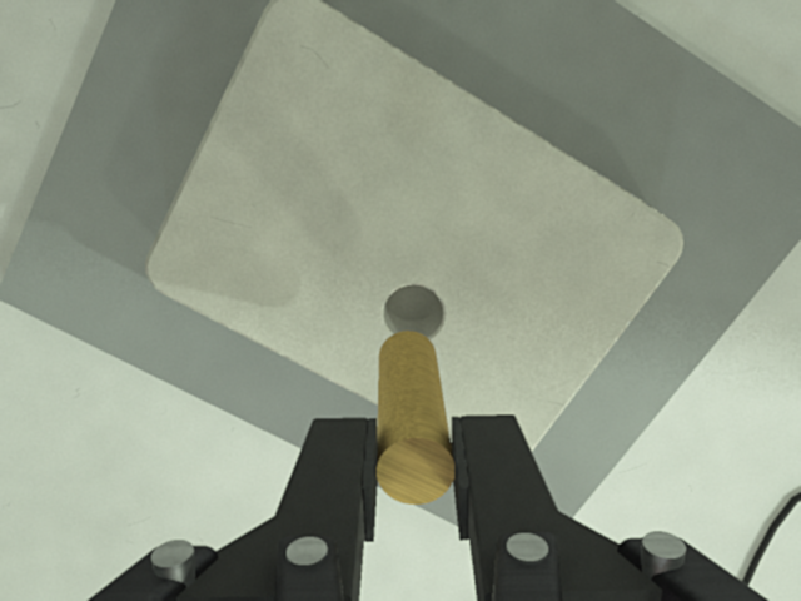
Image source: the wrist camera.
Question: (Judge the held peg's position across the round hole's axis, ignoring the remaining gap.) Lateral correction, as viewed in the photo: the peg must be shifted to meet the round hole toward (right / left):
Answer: Right

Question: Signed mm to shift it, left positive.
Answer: -1 mm

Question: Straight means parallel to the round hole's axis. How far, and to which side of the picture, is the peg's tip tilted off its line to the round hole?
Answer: 2° to the left
